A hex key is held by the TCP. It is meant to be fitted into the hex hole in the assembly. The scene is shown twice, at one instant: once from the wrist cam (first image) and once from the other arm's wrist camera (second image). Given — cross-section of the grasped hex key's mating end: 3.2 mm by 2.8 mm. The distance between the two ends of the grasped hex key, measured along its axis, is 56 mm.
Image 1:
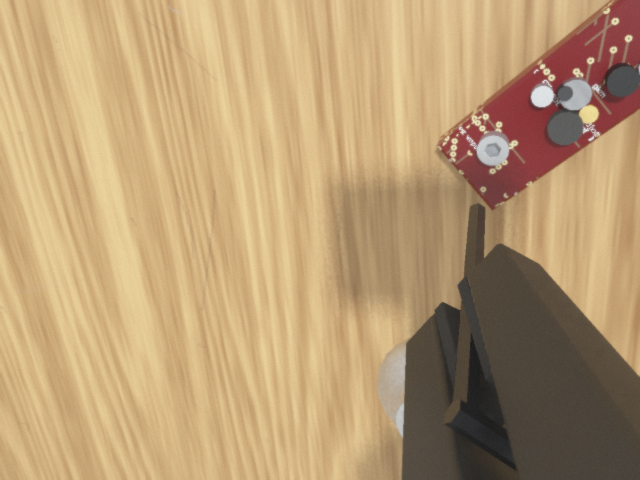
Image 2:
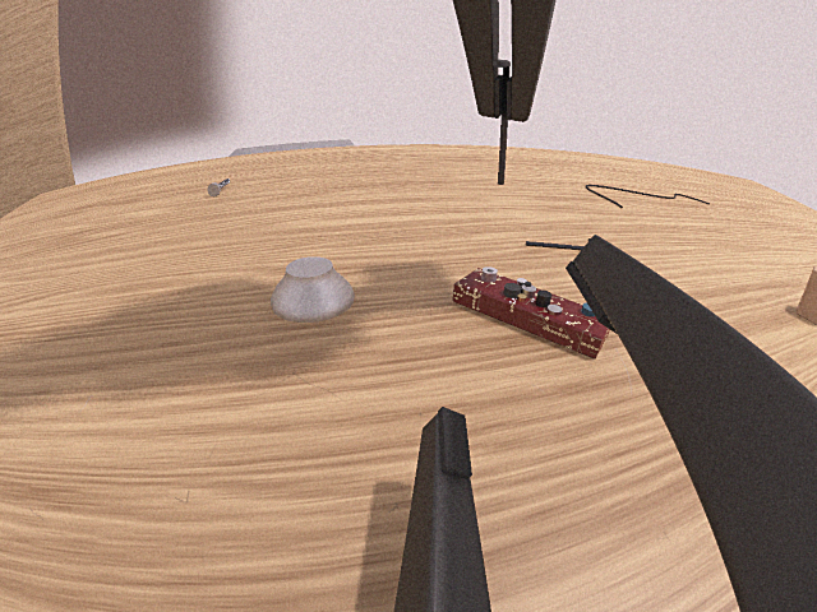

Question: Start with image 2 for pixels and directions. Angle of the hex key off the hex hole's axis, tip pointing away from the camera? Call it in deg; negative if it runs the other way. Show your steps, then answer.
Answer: If it were straight, the hex key would be seen about 77° from end-on
It's seen about 73° from end-on
Its rear end leans 77 - 73 = 4° closer to the camera, so its tip points farther from the camera
Final answer: 4
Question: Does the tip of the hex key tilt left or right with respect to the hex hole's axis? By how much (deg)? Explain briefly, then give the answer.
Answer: Tip at x=500, y=184
50 mm back along its center line: x=506, y=73
If it were straight, that would be at x=510, y=74
The difference has a component of 4.0 px left
At about 2.39 px/mm, that's 4.0 / 2.39 = 1.7 mm
Its rear end leans asin(1.7 / 50) = 2° that way, so its tip points right
Final answer: 2° right
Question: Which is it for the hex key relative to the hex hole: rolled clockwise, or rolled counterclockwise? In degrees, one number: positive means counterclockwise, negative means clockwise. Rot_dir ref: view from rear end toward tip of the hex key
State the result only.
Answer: 14
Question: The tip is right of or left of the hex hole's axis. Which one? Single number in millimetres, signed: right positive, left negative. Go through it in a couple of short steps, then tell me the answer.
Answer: Tip at x=500, y=184, hex hole at x=489, y=270
Gap along the axis ≈ 43.1 mm
Pushed straight in, it lands at x=490, y=269
Its miss has a component of 0.9 px right
Scale that way ≈ 2.03 px/mm
Offset = 0.9 / 2.03 = 0.4 mm
Final answer: 0.4
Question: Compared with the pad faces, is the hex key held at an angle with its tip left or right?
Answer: Right
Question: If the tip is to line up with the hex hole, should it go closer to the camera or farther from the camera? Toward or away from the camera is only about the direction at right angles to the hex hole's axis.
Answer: Closer
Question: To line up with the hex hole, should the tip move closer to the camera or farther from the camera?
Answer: Closer
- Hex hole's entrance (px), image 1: x=492, y=150
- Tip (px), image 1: x=477, y=210
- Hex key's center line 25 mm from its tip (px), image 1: x=472, y=279
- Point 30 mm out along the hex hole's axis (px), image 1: x=485, y=190
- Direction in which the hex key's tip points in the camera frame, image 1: [0.25, -0.46, 0.86]
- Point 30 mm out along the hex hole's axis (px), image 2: x=496, y=211
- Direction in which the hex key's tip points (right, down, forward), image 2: [0.02, 0.82, 0.57]
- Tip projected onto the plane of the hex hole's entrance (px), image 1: x=490, y=147
